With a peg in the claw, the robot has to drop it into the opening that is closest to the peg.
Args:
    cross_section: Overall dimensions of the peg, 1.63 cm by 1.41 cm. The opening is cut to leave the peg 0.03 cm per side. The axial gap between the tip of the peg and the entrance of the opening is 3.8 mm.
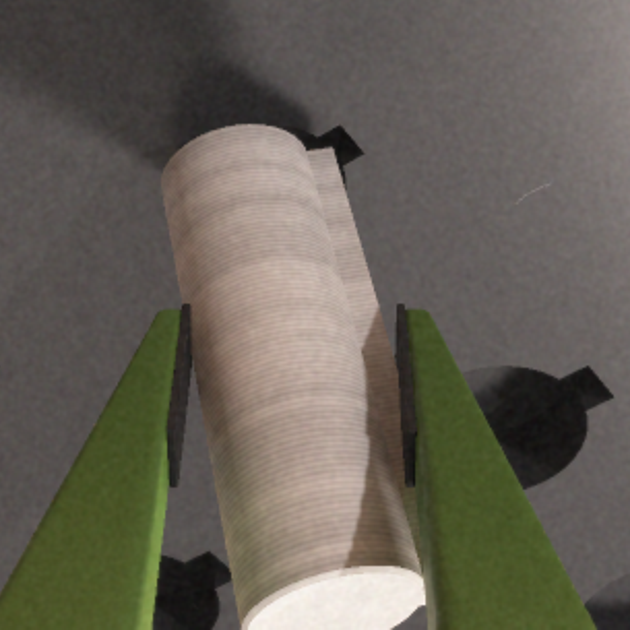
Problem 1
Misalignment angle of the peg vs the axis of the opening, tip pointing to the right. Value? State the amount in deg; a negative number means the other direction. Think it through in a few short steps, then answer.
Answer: Tip at (234, 170)
30 mm back along its center line: (300, 462)
If it were straight, that would be at (229, 414)
The difference has a component of 71.6 px to the right
At about 12.82 px/mm, that's 71.6 / 12.82 = 5.6 mm
Its back end leans asin(5.6 / 30) = 11° that way, so its tip points to the left
Answer: -11
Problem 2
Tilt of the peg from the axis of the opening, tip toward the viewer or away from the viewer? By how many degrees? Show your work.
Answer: Tip at (234, 170)
30 mm back along its center line: (300, 462)
If it were straight, that would be at (229, 414)
The difference has a component of 62.3 px away from the viewer
At about 8.92 px/mm, that's 62.3 / 8.92 = 7.0 mm
Its back end leans asin(7.0 / 30) = 13° that way, so its tip points toward the viewer
Answer: 13° toward
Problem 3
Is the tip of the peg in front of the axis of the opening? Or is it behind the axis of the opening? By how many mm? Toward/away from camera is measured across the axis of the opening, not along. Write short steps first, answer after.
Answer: Tip at (234, 170), opening at (271, 185)
Gap along the axis ≈ 3.8 mm
Pushed straight in, it lands at (235, 146)
Its miss has a component of 39.4 px toward the viewer
Scale that way ≈ 8.19 px/mm
Offset = 39.4 / 8.19 = 4.8 mm
Answer: 4.8 mm in front
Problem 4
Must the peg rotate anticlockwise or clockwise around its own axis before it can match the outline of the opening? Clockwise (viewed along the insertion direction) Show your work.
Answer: Across its tip, its midline runs from (148, 183) to (319, 158)
Matched to the opening, that would run from (165, 211) to (305, 128)
So it's rolled about 35° clockwise
Answer: Anticlockwise
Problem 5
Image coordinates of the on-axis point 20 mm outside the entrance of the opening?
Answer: (273, 331)
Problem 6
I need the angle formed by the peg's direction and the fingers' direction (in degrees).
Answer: 24
